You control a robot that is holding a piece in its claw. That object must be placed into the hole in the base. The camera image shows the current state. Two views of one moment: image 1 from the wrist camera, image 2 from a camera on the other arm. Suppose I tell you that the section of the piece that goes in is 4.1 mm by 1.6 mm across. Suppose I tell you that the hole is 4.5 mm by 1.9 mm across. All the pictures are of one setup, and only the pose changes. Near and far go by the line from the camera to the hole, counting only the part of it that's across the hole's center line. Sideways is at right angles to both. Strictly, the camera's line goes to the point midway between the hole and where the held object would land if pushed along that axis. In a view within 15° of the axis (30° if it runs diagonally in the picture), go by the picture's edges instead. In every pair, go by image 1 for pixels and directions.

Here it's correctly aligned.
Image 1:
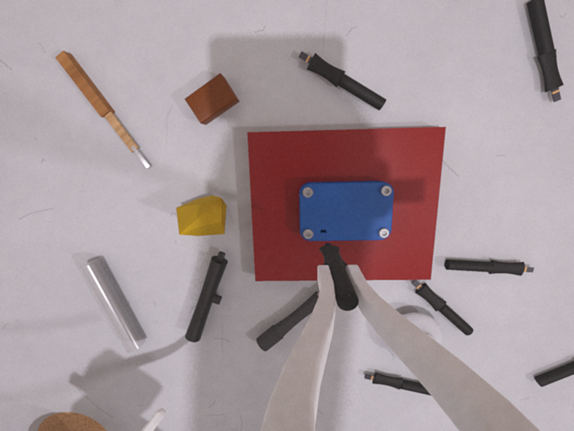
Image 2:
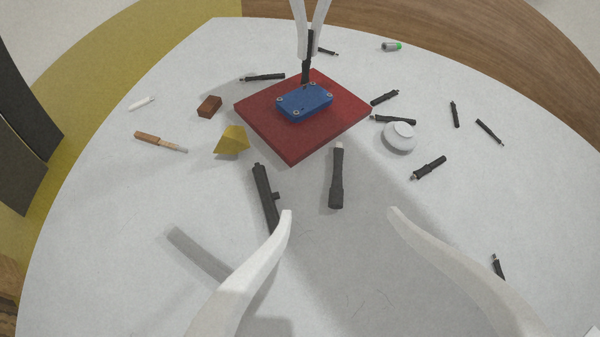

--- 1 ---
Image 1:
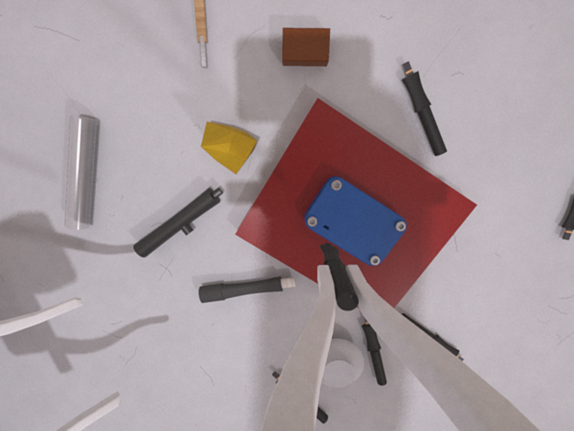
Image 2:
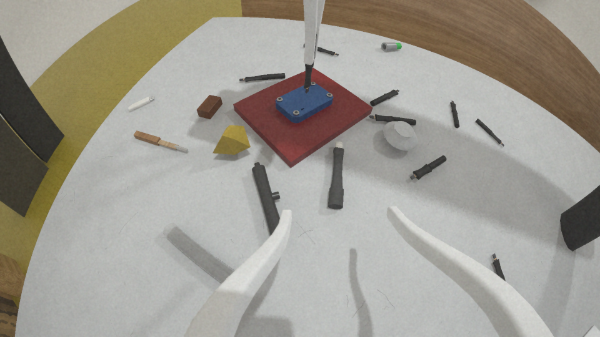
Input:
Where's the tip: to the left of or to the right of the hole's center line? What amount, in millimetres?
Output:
2.8 mm left

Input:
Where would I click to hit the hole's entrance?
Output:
[326, 227]

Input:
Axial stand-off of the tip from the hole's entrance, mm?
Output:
24.9 mm

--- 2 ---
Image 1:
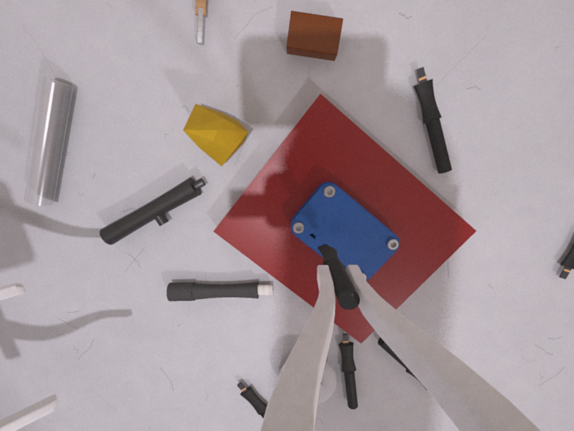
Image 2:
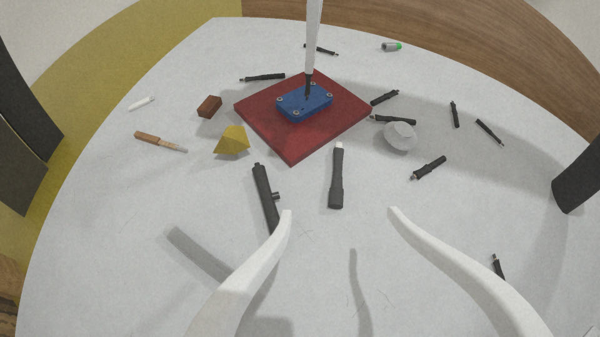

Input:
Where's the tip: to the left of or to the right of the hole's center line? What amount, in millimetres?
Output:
5.6 mm right

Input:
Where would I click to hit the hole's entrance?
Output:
[313, 236]

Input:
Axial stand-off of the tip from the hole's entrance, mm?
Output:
8.5 mm

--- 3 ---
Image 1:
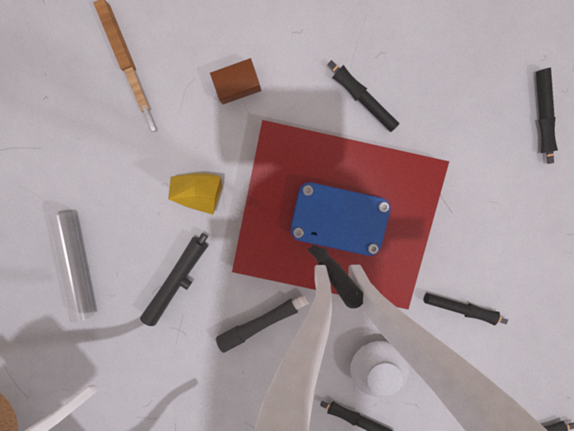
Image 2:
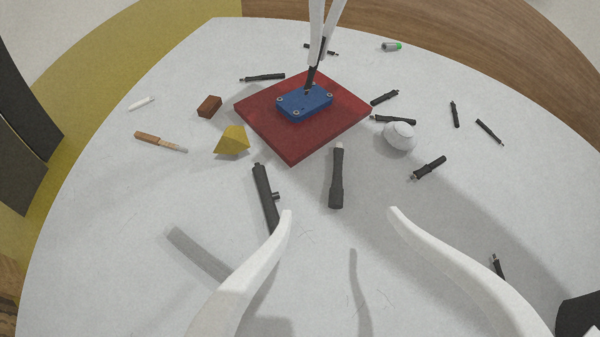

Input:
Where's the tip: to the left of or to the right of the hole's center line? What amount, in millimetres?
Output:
1.8 mm left

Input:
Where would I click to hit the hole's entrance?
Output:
[314, 233]

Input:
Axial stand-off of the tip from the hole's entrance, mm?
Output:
22.8 mm

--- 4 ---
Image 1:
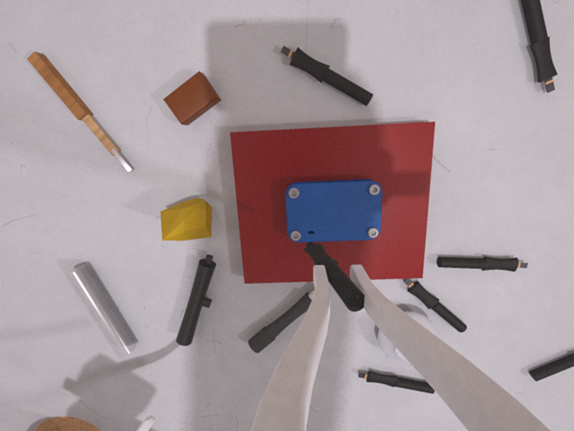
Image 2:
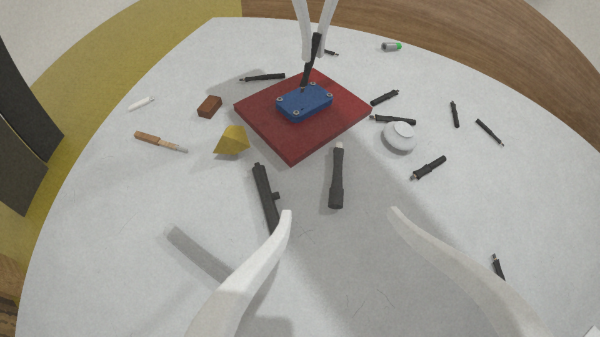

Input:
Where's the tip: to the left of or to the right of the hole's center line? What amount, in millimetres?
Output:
2.1 mm left

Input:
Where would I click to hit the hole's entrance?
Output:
[311, 232]

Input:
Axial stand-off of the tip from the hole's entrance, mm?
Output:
23.1 mm

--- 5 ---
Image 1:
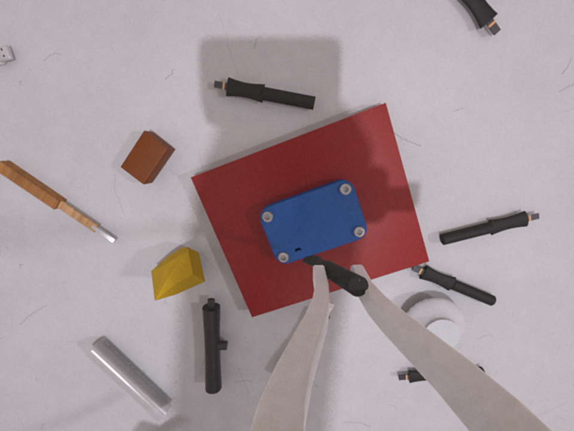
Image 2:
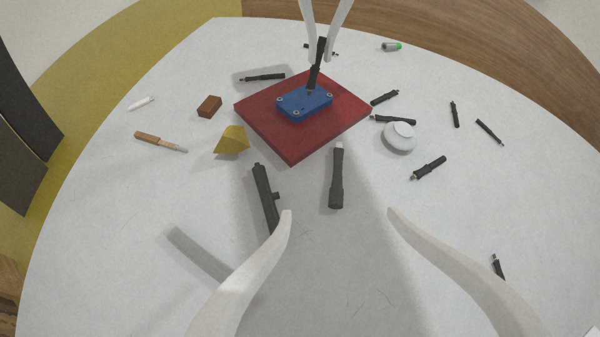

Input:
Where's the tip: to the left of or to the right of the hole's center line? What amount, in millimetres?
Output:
5.9 mm right

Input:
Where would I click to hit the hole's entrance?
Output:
[297, 249]

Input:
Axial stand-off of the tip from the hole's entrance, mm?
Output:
16.3 mm
